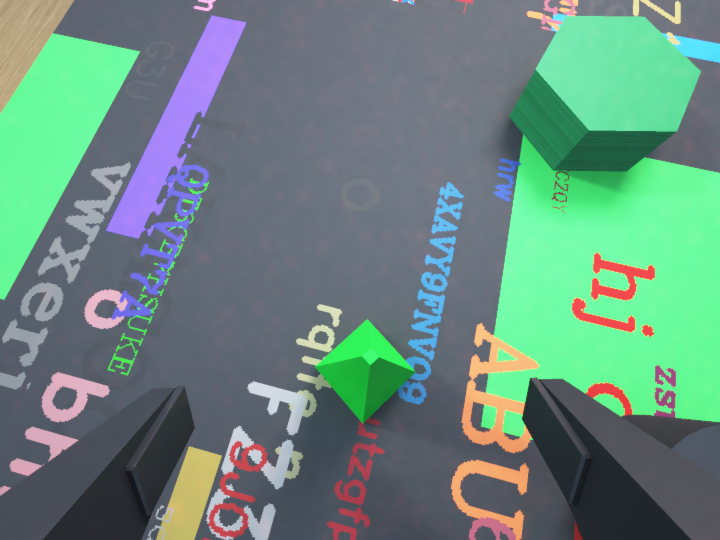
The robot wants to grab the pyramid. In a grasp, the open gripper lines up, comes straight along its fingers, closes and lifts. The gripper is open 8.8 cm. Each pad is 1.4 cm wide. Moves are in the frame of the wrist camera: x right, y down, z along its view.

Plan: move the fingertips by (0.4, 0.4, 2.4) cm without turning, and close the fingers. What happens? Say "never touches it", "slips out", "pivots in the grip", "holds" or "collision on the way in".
slips out

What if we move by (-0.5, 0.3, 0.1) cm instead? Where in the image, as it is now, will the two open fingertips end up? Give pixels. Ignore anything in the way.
(172, 415) and (503, 407)

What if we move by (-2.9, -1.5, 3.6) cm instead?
(154, 327) and (399, 322)

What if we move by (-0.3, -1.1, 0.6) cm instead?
(188, 360) and (504, 353)
